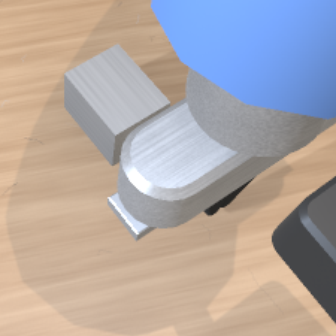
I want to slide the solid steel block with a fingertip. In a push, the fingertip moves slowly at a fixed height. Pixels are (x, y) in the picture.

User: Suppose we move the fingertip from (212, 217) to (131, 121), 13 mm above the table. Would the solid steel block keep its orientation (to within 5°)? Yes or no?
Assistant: Yes
